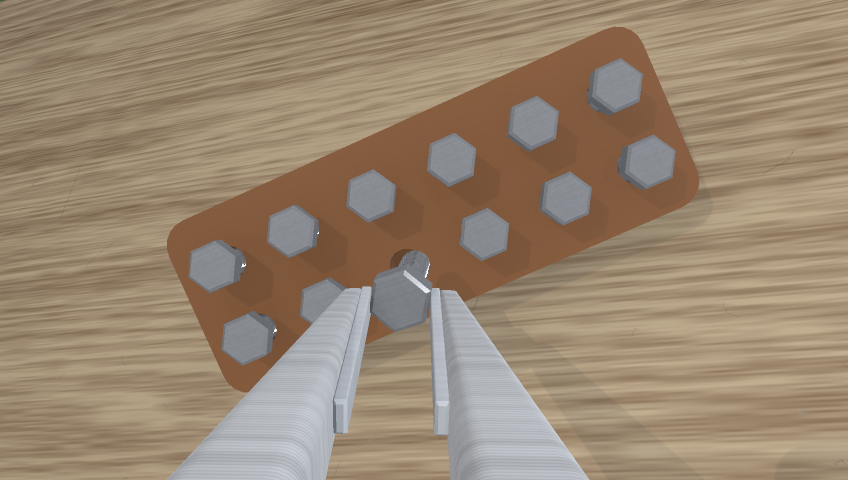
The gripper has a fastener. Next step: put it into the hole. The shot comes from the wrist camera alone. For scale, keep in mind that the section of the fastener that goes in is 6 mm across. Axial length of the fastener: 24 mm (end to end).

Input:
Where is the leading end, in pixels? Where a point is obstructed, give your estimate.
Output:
(415, 264)

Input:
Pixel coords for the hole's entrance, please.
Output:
(406, 265)

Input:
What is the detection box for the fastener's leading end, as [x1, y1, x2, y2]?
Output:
[401, 250, 430, 278]

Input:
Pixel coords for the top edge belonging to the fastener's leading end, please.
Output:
(415, 250)

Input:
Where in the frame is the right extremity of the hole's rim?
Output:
(423, 265)

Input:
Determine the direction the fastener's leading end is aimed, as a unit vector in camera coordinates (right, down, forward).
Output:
[0.10, -0.21, 0.97]

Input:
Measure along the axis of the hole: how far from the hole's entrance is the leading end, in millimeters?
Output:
Can't tell exactly from nearly end-on: roughly 10 to 24 mm. A side view would help.

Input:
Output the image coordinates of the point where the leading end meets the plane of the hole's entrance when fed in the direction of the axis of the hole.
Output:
(418, 259)

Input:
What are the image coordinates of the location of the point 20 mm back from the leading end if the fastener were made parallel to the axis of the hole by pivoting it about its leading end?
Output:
(410, 274)

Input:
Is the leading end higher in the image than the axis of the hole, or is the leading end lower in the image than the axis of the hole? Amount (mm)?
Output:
Higher, 1.4 mm

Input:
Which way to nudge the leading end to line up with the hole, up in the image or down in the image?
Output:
Down

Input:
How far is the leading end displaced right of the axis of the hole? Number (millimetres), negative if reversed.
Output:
+2.6

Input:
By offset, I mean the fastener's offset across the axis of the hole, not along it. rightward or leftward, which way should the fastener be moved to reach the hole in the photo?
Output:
leftward

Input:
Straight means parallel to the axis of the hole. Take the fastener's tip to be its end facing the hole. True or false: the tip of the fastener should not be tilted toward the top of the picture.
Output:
True

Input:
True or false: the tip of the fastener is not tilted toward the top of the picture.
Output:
False
